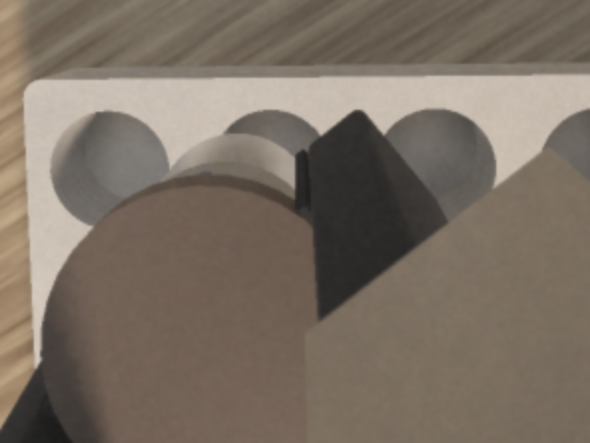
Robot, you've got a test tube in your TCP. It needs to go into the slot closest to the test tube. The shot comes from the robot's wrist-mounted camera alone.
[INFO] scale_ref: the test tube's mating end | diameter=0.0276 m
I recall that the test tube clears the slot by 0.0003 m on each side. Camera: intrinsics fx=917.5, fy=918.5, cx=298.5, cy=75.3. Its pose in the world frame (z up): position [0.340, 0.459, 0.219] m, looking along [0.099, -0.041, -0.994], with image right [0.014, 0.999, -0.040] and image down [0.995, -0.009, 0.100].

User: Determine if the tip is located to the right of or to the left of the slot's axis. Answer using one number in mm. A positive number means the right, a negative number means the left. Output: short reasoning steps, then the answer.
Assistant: Tip at [237, 211], slot at [271, 169]
Gap along the axis ≈ 52.1 mm
Pushed straight in, it lands at [261, 155]
Its miss has a component of 9.5 px to the left
Scale that way ≈ 4.31 px/mm
Offset = 9.5 / 4.31 = 2.2 mm
So: -2.2
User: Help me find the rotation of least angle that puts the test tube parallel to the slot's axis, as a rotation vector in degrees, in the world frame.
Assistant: [3, 2, 0]
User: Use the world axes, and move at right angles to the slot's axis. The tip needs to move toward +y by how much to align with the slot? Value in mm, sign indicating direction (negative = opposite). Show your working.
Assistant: Move to the right ≈ 2.2 mm, along [0.01, 1.00, 0.00]
Move toward the bottom of the picture ≈ 3.3 mm, along [1.00, -0.01, 0.00]
y: 2.2 × 1.0 + 3.3 × -0.01 = 2.2 mm
So: 2.2
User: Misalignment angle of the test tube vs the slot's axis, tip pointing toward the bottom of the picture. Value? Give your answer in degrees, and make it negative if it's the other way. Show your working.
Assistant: Tip at [237, 211]
50 mm back along its center line: [216, 296]
If it were straight, that would be at [193, 313]
The difference has a component of 17.2 px toward the top of the picture
At about 8.06 px/mm, that's 17.2 / 8.06 = 2.1 mm
Its rear end leans asin(2.1 / 50) = 2° that way, so its tip points toward the bottom of the picture
So: 2
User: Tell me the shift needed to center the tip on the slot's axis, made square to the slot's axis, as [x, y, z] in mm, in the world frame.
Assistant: [3.3, 2.2, 0.0]
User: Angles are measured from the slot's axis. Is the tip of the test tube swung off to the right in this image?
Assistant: No.
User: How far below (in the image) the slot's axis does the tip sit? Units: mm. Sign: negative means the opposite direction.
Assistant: -3.3
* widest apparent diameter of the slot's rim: 121 px
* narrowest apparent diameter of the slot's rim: 118 px
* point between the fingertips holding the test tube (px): [237, 282]
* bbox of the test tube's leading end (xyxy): [166, 141, 308, 281]
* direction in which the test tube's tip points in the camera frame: [-0.02, -0.06, 1.00]
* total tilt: 4°
